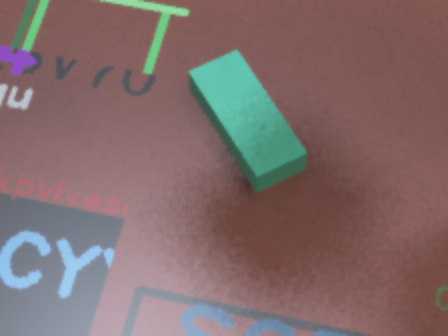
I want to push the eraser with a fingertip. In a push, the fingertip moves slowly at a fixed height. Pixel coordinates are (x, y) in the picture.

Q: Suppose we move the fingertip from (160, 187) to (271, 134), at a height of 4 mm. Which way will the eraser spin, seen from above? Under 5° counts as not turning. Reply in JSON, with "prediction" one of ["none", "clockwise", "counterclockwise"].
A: {"prediction": "counterclockwise"}
